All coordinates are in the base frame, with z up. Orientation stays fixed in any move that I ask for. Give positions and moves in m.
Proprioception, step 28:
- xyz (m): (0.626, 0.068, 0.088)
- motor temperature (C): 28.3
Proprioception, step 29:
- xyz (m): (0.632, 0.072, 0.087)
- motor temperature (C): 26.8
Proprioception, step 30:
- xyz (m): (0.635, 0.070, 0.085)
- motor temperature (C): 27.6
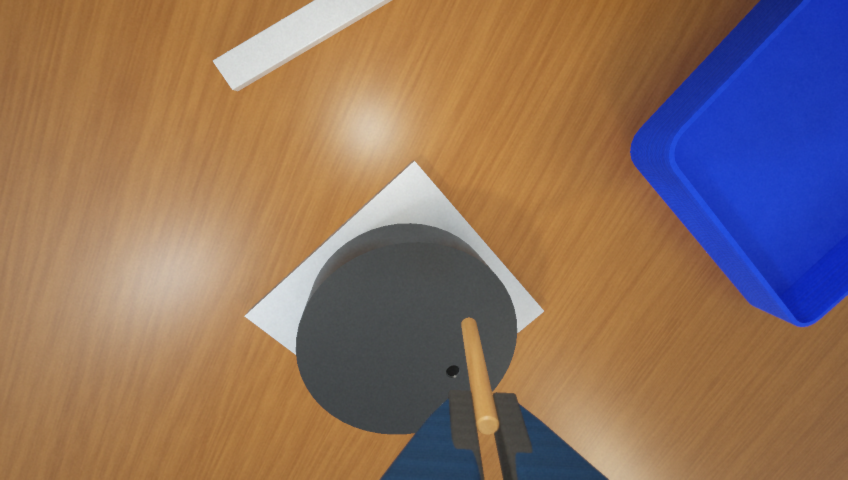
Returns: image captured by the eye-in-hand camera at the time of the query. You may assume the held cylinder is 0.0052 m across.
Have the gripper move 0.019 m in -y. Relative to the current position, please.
(0.000, -0.019, 0.000)
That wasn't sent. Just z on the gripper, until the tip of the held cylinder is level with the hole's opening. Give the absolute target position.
(0.635, 0.070, 0.064)
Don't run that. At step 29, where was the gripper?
(0.632, 0.072, 0.087)
